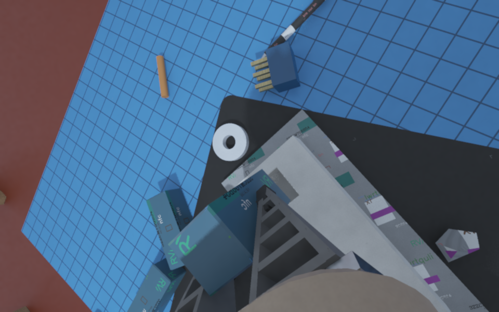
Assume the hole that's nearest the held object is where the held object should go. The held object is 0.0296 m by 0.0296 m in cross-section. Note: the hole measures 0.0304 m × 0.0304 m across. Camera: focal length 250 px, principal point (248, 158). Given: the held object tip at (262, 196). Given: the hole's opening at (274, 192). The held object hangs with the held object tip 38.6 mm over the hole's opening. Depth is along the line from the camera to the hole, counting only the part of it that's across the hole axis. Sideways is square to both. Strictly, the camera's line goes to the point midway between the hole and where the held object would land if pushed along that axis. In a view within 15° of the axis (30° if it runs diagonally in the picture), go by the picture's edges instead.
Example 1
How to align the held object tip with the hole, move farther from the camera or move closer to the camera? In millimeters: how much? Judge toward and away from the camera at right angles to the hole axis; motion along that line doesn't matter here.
Farther, 1.5 mm
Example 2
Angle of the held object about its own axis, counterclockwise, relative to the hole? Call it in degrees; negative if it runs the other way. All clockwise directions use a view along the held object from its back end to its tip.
1
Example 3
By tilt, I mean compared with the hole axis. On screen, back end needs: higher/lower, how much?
Higher, 9°
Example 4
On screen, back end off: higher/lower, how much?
Lower, 9°
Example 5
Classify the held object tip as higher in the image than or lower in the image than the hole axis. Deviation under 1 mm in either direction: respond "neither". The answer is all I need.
neither
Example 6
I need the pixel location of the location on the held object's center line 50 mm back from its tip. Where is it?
(237, 223)
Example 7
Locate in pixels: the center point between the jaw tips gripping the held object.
(244, 211)
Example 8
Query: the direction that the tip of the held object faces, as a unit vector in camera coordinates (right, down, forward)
[0.33, -0.15, 0.93]
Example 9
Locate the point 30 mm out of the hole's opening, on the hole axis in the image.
(264, 196)
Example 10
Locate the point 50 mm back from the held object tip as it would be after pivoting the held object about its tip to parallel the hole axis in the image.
(233, 208)
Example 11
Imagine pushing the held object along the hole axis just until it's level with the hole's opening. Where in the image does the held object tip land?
(275, 191)
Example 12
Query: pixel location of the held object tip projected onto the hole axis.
(260, 197)
